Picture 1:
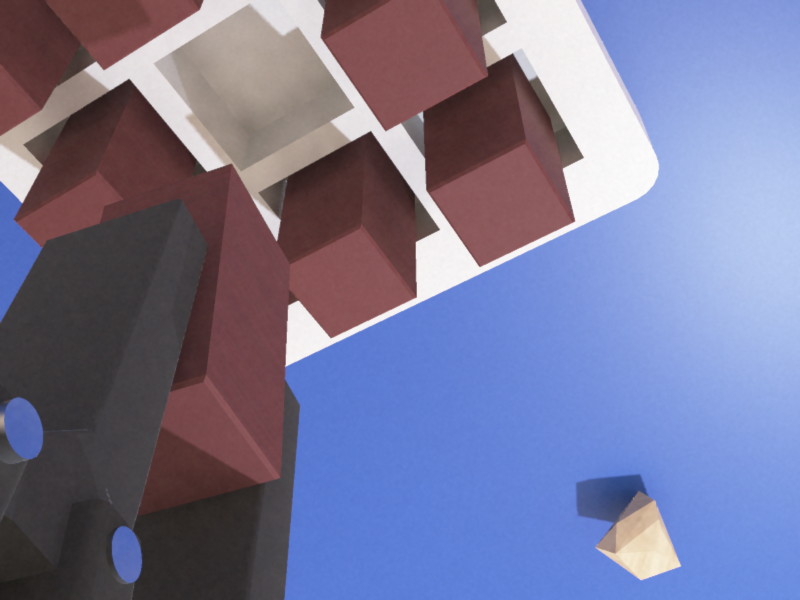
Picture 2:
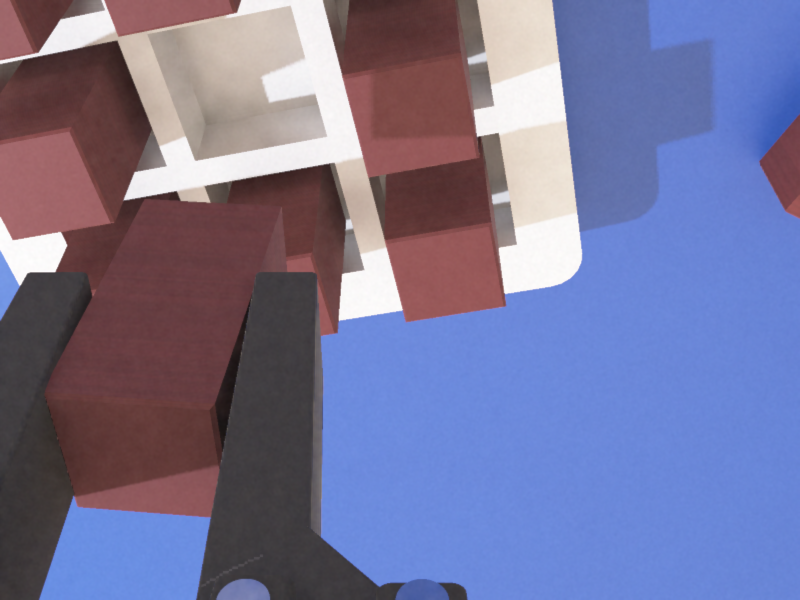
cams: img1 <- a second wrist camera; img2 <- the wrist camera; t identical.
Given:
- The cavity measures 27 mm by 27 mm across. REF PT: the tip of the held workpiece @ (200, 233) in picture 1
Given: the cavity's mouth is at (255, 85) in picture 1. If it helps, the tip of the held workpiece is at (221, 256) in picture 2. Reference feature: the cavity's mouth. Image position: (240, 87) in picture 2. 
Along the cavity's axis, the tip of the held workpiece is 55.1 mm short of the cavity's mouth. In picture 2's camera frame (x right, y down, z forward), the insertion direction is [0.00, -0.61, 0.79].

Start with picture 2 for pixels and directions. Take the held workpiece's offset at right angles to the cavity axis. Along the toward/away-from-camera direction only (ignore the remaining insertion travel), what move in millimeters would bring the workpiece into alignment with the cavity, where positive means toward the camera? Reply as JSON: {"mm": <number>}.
{"mm": -1.3}
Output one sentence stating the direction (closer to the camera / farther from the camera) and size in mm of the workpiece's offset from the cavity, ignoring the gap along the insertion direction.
The workpiece is 1.3 mm closer to the camera.
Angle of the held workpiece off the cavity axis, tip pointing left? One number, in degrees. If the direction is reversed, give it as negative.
-5
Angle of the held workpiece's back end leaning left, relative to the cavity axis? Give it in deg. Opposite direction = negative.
5
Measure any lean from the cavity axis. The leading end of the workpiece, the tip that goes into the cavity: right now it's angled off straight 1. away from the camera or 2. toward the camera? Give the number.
2
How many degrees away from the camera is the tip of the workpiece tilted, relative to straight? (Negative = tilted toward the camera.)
-3°
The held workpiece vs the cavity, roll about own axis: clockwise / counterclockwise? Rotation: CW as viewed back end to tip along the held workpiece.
clockwise
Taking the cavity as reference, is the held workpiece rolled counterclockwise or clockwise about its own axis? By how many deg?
clockwise, 12 degrees
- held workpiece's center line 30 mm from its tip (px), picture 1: (177, 389)
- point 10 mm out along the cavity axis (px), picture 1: (249, 110)
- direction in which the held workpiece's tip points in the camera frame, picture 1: [-0.05, -0.68, 0.73]
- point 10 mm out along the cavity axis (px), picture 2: (233, 112)
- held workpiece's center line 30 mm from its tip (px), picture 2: (164, 400)
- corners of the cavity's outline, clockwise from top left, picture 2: (147, 34), (290, 5), (327, 136), (194, 161)
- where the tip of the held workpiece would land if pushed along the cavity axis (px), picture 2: (261, 87)
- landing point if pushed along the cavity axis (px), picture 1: (246, 67)
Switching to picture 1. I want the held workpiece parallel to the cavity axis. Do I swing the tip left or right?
right
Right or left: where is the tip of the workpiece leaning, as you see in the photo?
left
